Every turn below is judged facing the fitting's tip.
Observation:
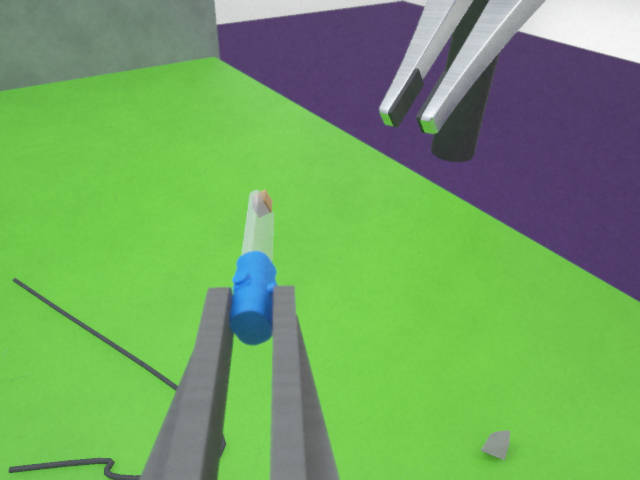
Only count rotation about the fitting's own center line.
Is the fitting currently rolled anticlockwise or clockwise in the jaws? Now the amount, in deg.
Clockwise, 28 degrees
